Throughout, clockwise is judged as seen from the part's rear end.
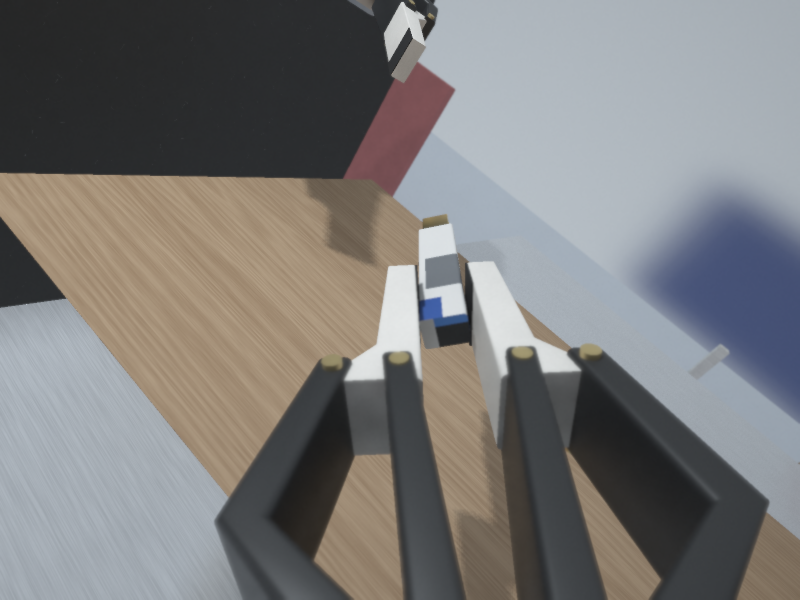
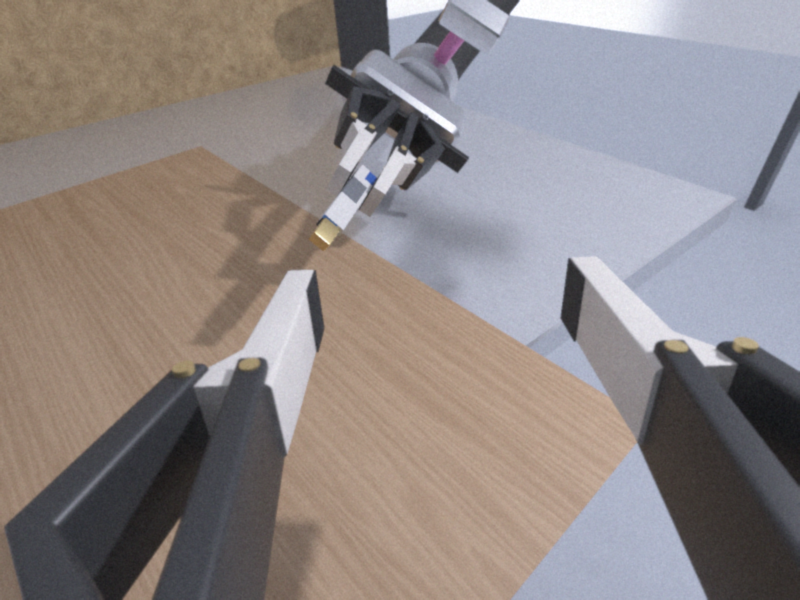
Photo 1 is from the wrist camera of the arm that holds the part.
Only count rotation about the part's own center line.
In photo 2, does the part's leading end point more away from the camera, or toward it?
toward
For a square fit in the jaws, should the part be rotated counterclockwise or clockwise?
clockwise
